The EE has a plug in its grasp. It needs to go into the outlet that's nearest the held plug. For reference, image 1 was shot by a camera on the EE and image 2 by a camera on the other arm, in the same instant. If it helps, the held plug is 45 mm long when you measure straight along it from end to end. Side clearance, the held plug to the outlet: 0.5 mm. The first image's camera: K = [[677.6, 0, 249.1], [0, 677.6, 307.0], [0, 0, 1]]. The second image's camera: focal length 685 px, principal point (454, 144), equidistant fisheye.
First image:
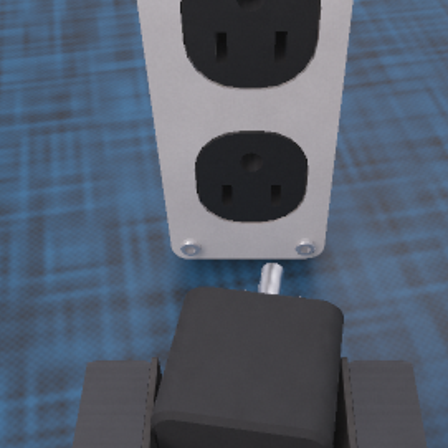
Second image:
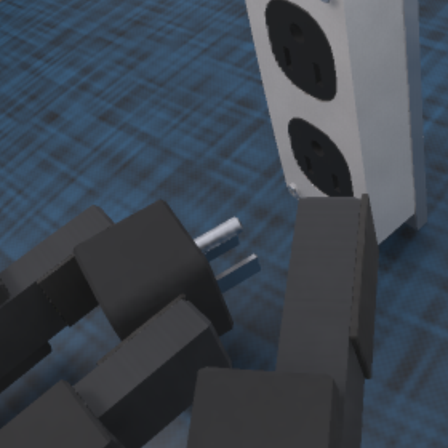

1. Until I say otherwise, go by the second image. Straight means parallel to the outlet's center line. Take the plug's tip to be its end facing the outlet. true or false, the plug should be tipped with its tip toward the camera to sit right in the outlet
false
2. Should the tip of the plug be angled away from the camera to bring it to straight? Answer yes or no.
yes
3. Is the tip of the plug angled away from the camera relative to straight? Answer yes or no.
no
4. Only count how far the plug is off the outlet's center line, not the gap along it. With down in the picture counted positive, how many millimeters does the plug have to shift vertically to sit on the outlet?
-4 mm
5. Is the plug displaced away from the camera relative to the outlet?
No
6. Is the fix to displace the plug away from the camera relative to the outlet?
Yes
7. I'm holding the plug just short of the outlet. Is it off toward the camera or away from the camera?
It's off toward the camera.
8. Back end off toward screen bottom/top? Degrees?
Toward screen top, 7°
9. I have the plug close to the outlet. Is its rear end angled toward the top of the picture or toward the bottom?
Top
